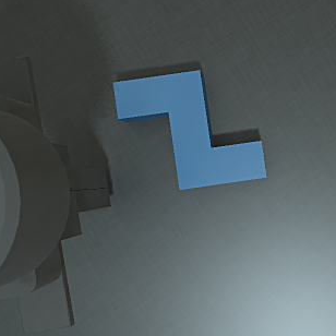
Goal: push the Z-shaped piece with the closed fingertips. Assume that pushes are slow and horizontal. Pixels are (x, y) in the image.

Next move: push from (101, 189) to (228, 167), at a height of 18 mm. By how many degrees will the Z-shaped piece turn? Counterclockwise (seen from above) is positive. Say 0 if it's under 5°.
40

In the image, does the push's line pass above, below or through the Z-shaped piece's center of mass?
Below it

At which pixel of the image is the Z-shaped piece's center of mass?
(192, 131)

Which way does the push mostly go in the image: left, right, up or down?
right
